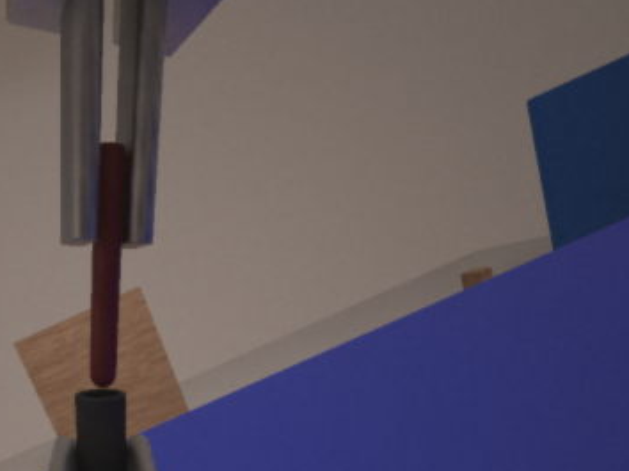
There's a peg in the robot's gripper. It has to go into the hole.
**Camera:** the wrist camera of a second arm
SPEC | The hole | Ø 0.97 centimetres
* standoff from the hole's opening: 1 mm
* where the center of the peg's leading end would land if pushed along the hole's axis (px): (102, 390)

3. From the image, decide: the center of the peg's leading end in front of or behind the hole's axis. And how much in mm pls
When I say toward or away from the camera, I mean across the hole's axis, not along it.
Hard to tell from this view: somewhere between 4 mm in front and 6 mm behind. A closer look or another angle would help.
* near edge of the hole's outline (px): (100, 397)

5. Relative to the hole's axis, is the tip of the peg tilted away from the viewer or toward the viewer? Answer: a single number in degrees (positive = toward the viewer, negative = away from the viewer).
-1.2
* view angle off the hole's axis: 77.9°
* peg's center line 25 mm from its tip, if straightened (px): (100, 293)
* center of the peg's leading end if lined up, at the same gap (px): (100, 390)
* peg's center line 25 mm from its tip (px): (105, 292)
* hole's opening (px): (100, 393)
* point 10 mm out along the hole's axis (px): (99, 356)
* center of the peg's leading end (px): (102, 387)

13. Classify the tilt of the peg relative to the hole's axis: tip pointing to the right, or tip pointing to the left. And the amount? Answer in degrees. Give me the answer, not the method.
left, 2.9°

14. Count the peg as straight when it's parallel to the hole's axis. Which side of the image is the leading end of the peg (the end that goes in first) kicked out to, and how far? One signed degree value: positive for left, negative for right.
2.9°
